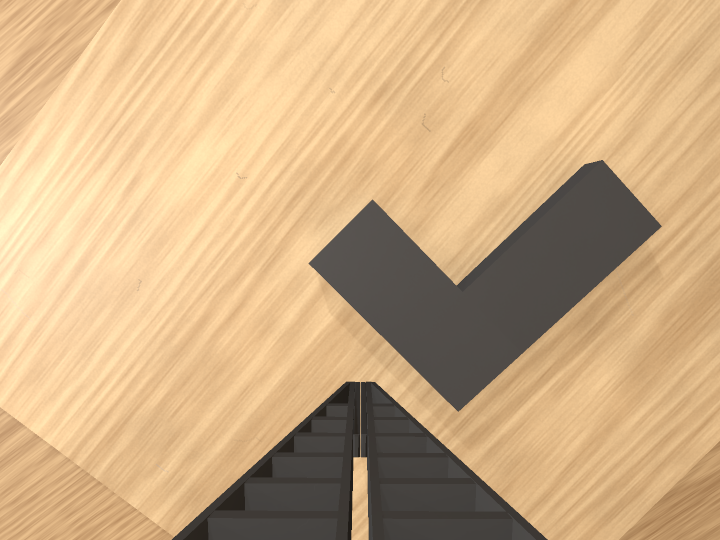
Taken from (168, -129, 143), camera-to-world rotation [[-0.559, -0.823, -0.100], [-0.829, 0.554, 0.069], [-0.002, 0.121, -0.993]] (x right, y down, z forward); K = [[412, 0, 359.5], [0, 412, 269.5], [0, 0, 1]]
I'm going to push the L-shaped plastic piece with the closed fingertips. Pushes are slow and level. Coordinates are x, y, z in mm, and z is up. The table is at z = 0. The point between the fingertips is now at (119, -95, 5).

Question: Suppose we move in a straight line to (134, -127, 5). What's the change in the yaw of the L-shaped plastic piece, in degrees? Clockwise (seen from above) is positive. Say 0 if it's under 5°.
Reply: 9

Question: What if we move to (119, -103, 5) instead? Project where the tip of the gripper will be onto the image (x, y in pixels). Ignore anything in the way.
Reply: (379, 378)
